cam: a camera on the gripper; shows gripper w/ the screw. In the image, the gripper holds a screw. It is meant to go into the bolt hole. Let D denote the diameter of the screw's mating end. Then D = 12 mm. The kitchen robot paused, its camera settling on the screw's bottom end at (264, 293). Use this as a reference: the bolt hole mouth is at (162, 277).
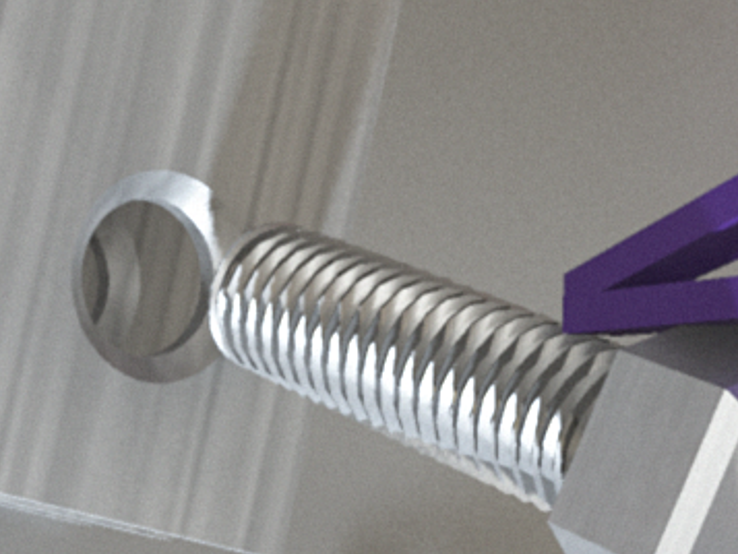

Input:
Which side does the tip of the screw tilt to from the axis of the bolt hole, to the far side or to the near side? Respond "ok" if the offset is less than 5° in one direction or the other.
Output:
ok
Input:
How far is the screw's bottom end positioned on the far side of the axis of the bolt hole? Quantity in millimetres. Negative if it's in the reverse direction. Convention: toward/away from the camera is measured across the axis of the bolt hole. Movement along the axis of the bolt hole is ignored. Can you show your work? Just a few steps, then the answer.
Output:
Tip at (264, 293), bolt hole at (162, 277)
Gap along the axis ≈ 2.9 mm
Pushed straight in, it lands at (242, 293)
Its miss has a component of 80.3 px to the far side
Scale that way ≈ 10.6 px/mm
Offset = 80.3 / 10.6 = 7.6 mm
Answer: 7.6
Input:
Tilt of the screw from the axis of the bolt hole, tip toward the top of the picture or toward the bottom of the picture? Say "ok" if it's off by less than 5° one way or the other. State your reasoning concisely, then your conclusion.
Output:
Tip at (264, 293)
30 mm back along its center line: (546, 412)
If it were straight, that would be at (542, 290)
The difference has a component of 123.0 px toward the bottom of the picture
At about 15.4 px/mm, that's 123.0 / 15.4 = 8.0 mm
Its tail end leans asin(8.0 / 30) = 15° that way, so its tip points toward the top of the picture
Answer: up
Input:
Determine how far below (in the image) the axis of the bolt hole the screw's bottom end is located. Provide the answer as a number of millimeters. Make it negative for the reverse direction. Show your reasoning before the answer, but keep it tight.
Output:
Tip at (264, 293), bolt hole at (162, 277)
Gap along the axis ≈ 2.9 mm
Pushed straight in, it lands at (242, 293)
Its miss has a component of 18.0 px toward the bottom of the picture
Scale that way ≈ 12.93 px/mm
Offset = 18.0 / 12.93 = 1.4 mm
Answer: 1.4
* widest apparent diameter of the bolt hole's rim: 160 px
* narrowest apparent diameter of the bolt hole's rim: 132 px
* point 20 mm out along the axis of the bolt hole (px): (324, 273)
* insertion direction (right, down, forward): [-0.53, -0.07, 0.84]
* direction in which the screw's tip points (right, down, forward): [-0.56, -0.33, 0.76]
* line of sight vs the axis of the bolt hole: 33°
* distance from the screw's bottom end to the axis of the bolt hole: 7.7 mm
